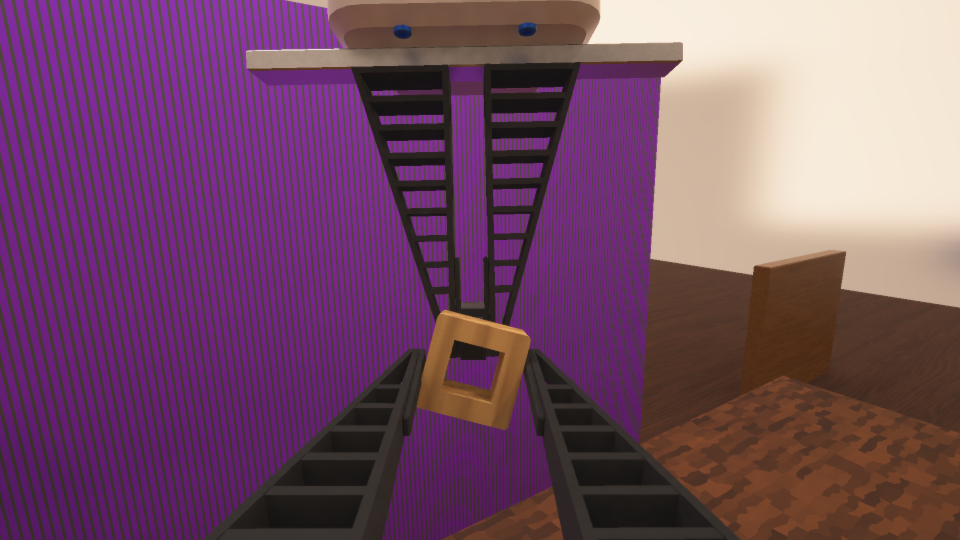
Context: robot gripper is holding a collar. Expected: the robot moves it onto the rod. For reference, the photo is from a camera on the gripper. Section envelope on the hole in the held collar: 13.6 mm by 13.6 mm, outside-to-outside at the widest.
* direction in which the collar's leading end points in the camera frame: [-0.01, 0.01, 1.00]
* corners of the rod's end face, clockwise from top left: (464, 339), (482, 339), (482, 356), (464, 356)

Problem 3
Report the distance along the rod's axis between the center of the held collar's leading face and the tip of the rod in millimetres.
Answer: Unclear from nearly end-on: roughly 0 to 8 mm. A look from the side would settle it.
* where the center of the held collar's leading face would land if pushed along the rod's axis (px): (473, 361)

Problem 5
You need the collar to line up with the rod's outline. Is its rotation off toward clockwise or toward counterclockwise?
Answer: It's off toward clockwise.

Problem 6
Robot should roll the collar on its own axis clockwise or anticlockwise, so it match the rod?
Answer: anticlockwise

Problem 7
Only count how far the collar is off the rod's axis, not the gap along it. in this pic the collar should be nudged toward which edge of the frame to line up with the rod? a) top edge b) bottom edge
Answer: a

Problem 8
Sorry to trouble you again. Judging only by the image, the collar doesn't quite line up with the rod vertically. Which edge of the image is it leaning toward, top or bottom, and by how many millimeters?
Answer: Bottom, 3.9 mm
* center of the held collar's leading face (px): (473, 361)

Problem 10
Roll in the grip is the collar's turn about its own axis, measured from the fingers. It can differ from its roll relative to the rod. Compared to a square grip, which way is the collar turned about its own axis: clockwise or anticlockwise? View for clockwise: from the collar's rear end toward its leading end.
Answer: clockwise
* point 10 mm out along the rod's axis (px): (473, 354)
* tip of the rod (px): (473, 347)
